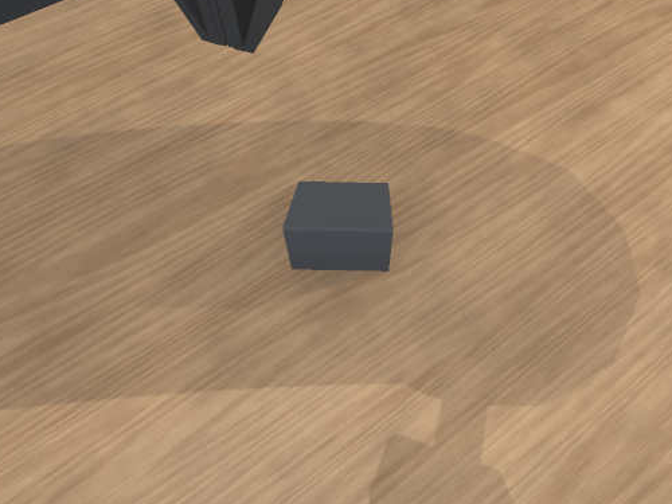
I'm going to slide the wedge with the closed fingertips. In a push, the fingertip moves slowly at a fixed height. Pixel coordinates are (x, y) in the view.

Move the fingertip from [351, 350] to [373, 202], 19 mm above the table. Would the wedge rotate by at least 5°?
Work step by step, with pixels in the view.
In the view, it goes mostly up.
The center of mass is at [340, 224].
The push's line passes right of the center of mass.
Pushing up, right of the center of mass, turns it counterclockwise.
Answer: Yes
